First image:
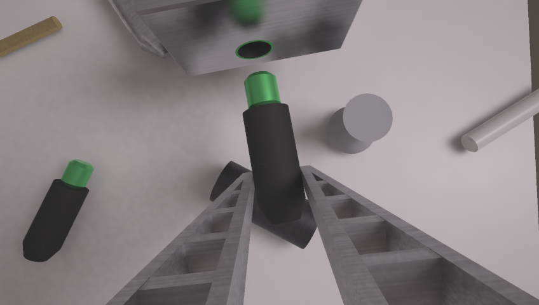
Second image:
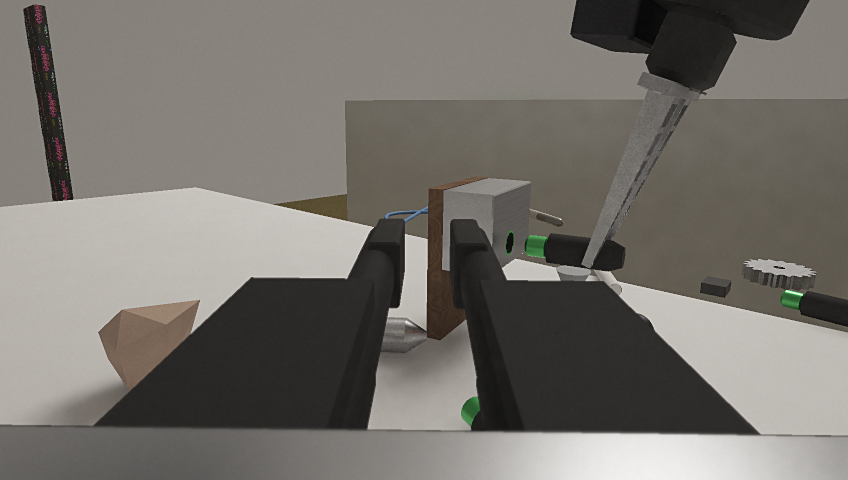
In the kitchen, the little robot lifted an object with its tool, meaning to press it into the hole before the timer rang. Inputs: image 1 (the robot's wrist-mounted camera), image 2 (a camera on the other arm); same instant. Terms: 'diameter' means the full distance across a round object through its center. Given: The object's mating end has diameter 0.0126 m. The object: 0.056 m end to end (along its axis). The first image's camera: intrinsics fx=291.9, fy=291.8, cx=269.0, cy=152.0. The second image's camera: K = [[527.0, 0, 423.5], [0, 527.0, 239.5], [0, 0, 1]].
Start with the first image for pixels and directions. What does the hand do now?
It's lined up and straight, so push it straight in.
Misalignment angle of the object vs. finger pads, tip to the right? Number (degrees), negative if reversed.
-4
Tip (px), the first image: (259, 75)
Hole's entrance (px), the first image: (254, 50)
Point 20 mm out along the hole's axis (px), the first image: (263, 99)
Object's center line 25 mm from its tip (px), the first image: (270, 138)
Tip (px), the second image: (526, 245)
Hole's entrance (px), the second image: (509, 242)
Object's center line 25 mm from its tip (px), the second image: (568, 250)
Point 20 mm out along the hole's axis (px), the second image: (541, 247)
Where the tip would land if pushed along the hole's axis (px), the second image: (509, 242)
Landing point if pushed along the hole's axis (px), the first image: (254, 50)
